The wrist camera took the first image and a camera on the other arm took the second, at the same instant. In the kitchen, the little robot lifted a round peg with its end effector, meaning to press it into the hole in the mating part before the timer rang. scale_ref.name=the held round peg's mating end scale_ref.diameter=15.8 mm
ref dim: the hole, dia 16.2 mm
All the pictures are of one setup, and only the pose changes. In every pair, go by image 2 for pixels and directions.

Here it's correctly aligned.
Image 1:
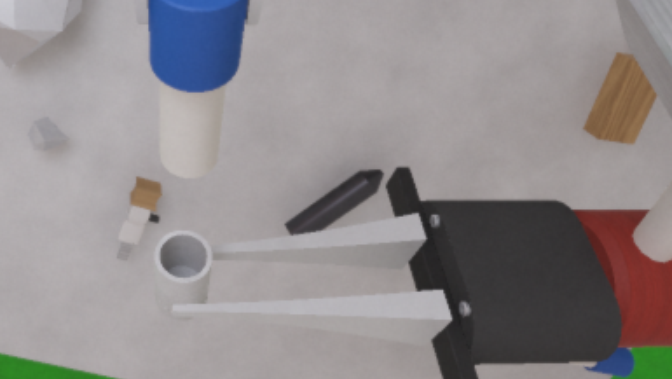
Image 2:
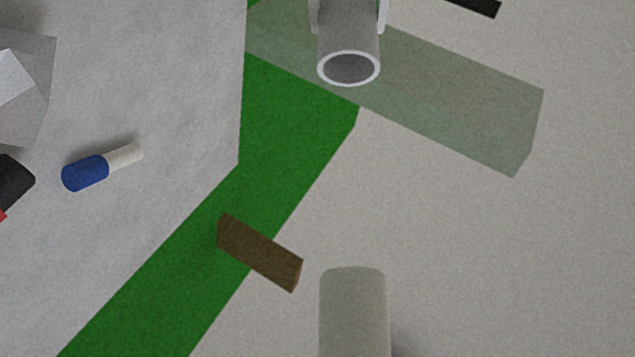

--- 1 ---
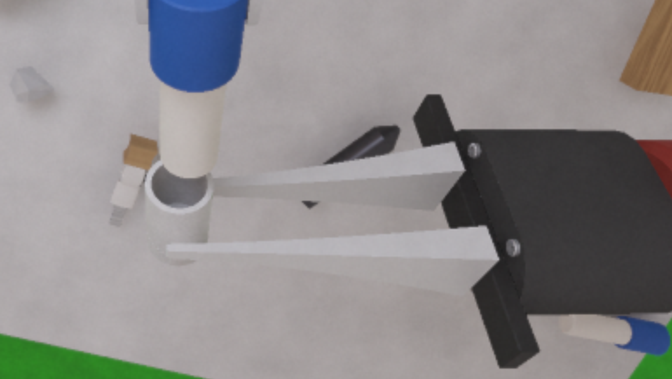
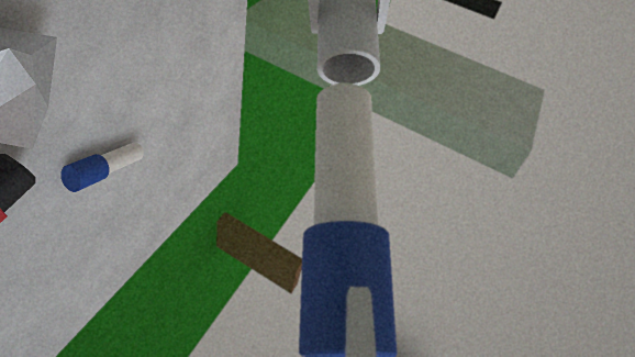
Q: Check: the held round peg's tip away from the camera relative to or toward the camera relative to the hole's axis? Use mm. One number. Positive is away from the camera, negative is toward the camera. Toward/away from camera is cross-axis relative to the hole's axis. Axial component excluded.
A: -3
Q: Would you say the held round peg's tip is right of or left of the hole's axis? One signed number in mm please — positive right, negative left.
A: -1
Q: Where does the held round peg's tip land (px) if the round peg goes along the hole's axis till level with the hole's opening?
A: (343, 64)
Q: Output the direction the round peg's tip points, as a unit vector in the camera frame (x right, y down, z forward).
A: [0.01, -0.83, 0.56]
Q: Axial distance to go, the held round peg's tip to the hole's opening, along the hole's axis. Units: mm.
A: 11 mm

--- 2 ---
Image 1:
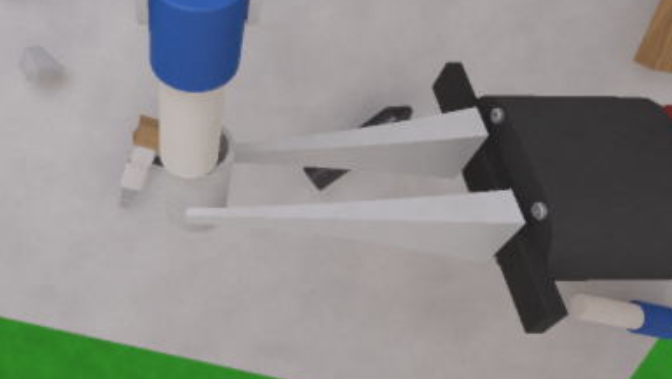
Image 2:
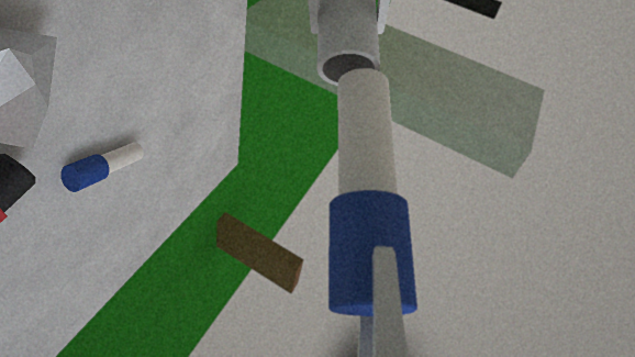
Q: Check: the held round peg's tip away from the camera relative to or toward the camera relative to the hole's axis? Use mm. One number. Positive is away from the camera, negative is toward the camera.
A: 4
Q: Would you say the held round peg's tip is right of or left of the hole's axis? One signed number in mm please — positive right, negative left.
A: 4
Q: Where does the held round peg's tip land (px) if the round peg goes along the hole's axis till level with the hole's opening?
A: (362, 75)
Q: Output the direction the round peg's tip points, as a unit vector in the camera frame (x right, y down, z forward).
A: [0.01, -0.83, 0.56]
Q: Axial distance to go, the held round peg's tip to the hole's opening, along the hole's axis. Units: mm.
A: 2 mm

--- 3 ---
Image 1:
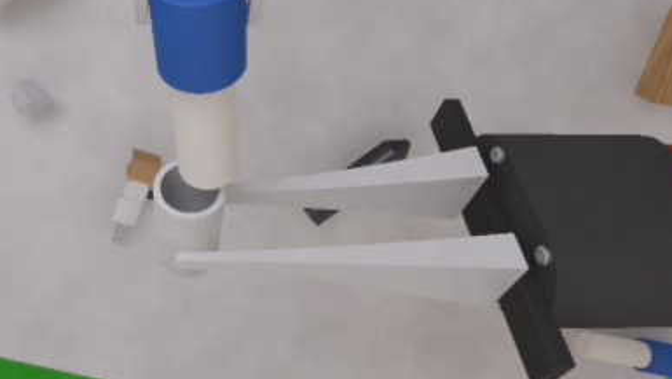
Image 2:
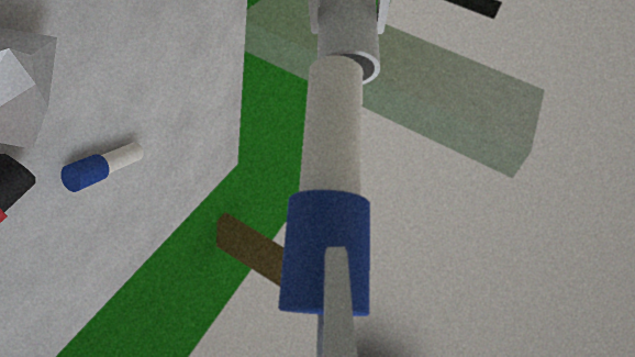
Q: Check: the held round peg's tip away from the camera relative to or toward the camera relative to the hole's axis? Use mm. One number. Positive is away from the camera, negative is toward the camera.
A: -5
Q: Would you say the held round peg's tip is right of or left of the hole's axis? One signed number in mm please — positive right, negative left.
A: -4
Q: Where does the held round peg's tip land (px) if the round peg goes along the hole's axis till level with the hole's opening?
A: (336, 59)
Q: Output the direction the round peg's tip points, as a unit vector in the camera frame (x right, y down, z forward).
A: [0.06, -0.87, 0.48]
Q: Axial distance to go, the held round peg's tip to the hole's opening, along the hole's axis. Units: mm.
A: 3 mm
